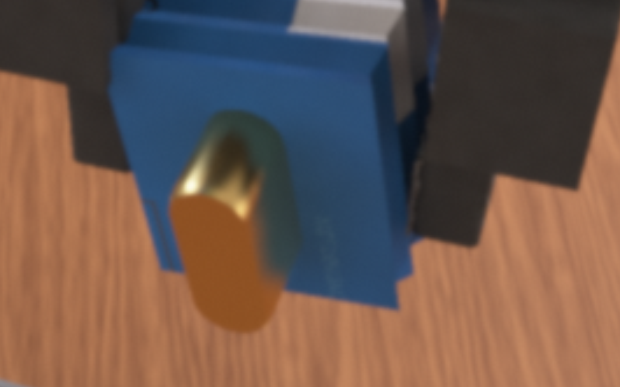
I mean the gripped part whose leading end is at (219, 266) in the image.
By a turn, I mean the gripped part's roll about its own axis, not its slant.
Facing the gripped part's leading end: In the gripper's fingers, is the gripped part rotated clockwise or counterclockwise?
Counterclockwise
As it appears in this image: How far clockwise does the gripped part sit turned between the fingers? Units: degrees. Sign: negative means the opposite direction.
-10
